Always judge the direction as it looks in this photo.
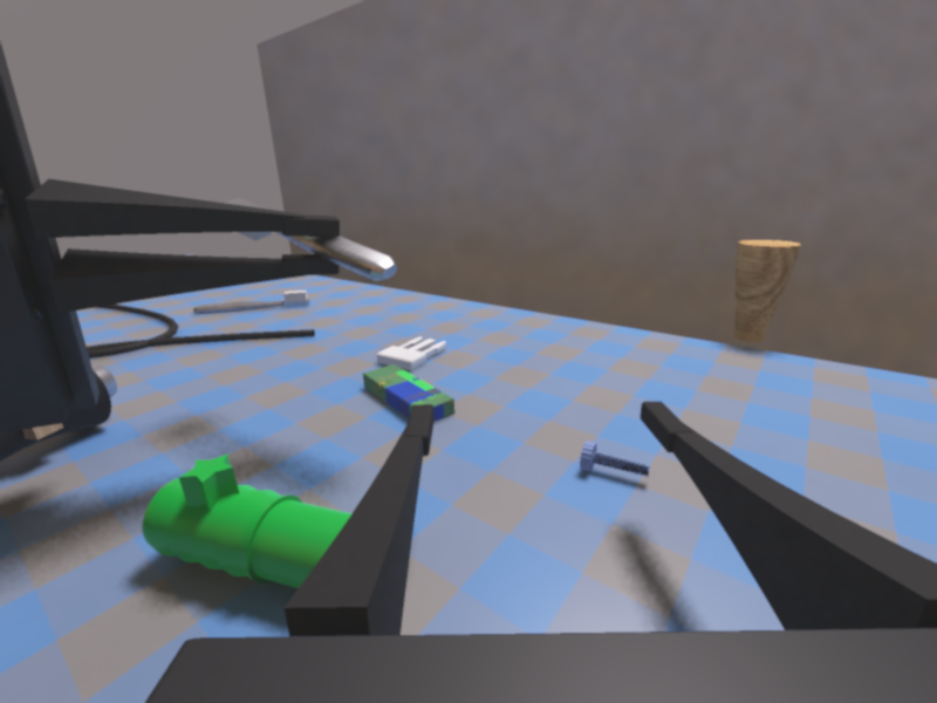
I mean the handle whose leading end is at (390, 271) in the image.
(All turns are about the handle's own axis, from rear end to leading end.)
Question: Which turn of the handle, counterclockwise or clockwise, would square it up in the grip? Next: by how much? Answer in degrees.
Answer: 15° clockwise
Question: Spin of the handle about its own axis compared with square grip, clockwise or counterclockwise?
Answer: counterclockwise
